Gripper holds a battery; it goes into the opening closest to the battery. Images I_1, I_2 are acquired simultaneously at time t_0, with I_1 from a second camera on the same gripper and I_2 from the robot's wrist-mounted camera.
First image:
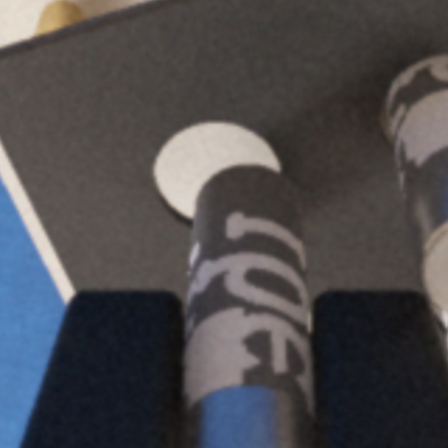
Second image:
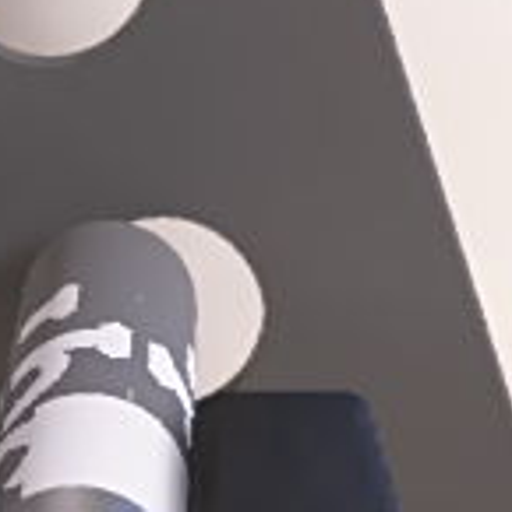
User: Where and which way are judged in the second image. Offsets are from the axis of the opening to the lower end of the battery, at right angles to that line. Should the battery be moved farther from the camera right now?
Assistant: Yes
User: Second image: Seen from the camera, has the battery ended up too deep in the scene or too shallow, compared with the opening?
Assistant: Too shallow
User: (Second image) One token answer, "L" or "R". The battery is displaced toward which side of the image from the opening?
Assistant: L
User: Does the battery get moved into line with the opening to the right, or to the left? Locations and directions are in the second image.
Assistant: right
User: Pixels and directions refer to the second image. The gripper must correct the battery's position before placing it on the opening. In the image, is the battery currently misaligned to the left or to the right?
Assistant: To the left
